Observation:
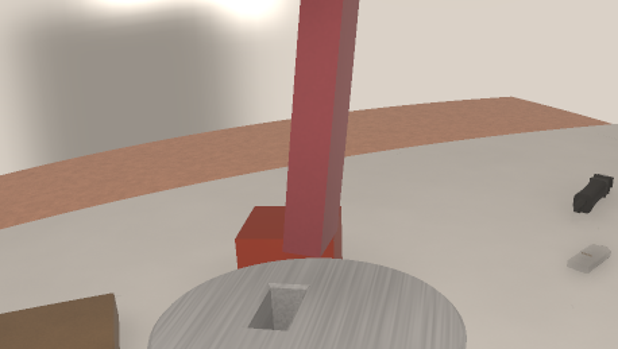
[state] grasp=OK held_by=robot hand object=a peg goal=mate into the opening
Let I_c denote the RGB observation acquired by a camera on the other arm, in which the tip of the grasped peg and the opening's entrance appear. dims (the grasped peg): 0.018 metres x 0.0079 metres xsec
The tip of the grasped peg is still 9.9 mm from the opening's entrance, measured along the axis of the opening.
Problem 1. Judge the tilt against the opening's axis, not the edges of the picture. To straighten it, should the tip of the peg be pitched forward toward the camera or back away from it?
The tip should be pitched back away from the camera.
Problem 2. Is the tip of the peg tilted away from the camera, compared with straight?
No
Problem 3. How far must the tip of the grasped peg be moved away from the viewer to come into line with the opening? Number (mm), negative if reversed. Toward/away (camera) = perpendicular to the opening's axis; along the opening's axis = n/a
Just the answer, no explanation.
-9.9
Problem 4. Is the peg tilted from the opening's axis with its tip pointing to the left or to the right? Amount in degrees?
left, 6.7 deg
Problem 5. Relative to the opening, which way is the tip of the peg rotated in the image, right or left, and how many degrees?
Left, 6.7 degrees
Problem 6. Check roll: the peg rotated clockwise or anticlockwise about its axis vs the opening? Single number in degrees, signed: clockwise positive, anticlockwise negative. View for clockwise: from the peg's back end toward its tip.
+1.4
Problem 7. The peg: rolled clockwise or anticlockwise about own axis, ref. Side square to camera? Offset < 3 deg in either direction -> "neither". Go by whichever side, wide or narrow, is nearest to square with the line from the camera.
clockwise
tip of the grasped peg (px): [311, 240]
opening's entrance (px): [277, 305]
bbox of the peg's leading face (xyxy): [282, 225, 337, 257]
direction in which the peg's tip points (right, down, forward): [-0.08, 0.88, 0.47]
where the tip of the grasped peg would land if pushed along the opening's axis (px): [313, 281]
